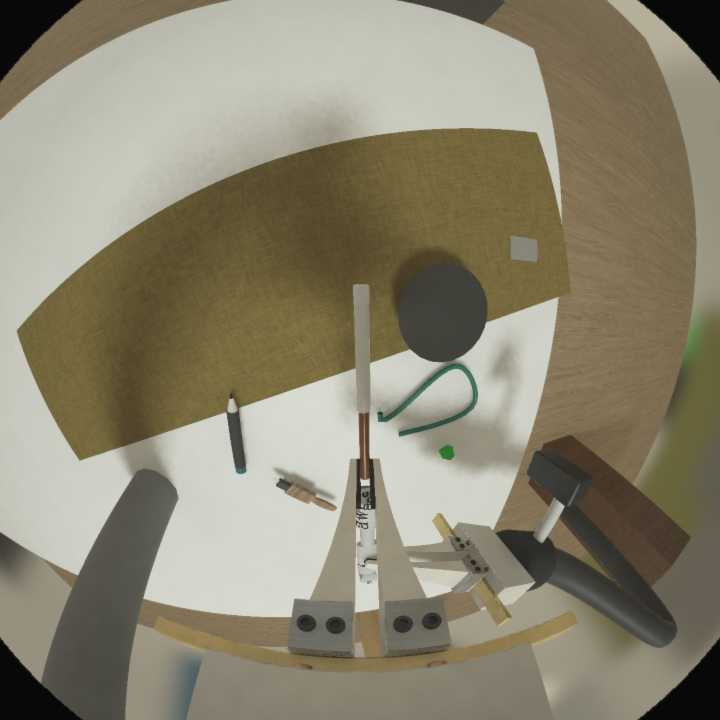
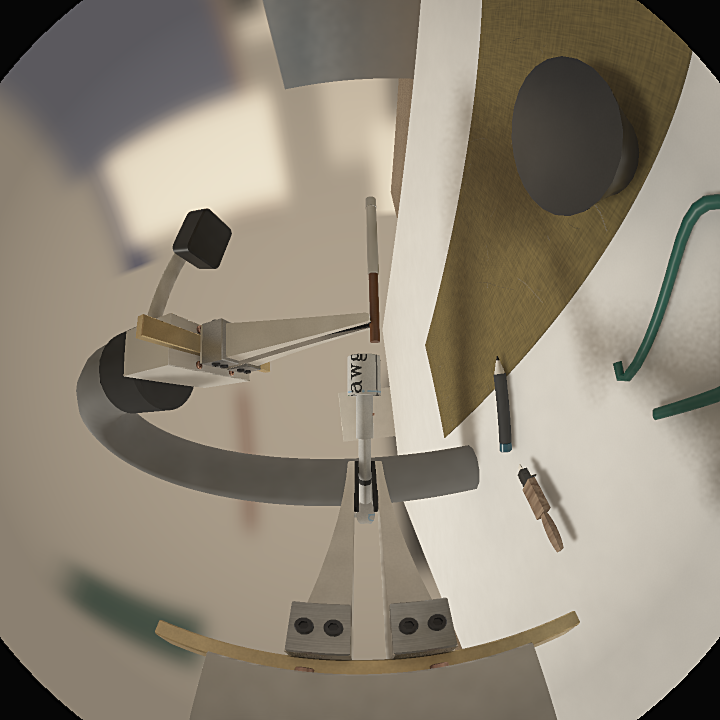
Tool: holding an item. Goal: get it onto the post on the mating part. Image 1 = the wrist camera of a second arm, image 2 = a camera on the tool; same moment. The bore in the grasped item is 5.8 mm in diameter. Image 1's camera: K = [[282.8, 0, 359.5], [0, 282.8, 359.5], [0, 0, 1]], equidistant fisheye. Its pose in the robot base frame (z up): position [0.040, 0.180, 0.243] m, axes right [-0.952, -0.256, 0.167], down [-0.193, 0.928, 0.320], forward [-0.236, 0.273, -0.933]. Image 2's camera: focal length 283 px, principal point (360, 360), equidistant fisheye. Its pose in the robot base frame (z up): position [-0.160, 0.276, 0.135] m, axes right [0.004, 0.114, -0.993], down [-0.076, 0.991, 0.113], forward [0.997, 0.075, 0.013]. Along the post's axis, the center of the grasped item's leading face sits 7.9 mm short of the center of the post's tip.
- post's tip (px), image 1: (365, 477)
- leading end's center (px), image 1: (366, 494)
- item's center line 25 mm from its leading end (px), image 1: (367, 525)
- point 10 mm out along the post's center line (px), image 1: (365, 490)
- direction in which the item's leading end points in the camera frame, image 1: [-0.02, -0.97, -0.23]
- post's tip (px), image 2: (375, 341)
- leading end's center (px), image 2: (363, 356)
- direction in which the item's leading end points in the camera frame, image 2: [-0.01, -0.98, 0.19]
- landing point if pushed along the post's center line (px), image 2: (363, 342)
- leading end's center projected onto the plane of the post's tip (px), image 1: (366, 483)
